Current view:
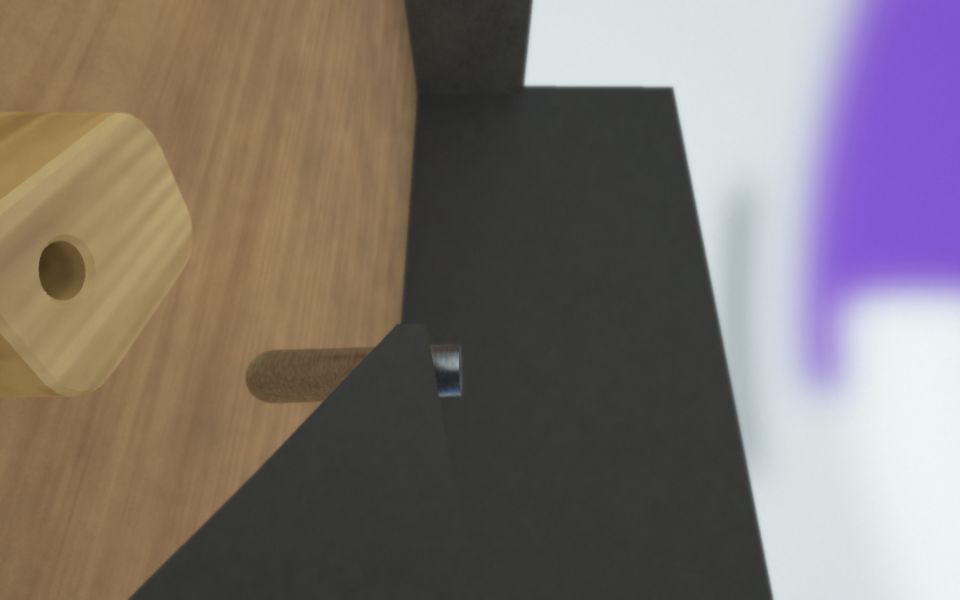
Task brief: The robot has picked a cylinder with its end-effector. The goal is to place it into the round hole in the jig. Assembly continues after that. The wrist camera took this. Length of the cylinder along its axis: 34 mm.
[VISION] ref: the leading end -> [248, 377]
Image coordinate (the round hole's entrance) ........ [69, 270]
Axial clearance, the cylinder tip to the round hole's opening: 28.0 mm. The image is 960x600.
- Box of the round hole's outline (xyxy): [44, 240, 91, 300]
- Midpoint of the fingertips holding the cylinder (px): [414, 360]
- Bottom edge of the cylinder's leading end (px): [248, 389]
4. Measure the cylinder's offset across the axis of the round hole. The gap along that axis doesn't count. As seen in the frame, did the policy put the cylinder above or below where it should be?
Below
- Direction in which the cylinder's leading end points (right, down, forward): [-1.00, 0.03, 0.02]
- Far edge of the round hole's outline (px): [91, 273]
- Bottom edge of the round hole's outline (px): [67, 300]
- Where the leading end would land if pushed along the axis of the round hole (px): [71, 376]
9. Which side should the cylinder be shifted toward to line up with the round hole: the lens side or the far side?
the lens side
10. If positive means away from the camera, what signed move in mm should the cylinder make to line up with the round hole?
-1.5 mm
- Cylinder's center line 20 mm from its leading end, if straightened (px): [374, 378]
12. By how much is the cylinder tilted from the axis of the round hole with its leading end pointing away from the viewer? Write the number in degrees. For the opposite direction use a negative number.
1
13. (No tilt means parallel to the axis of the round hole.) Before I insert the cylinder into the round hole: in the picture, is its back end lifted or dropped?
Lifted
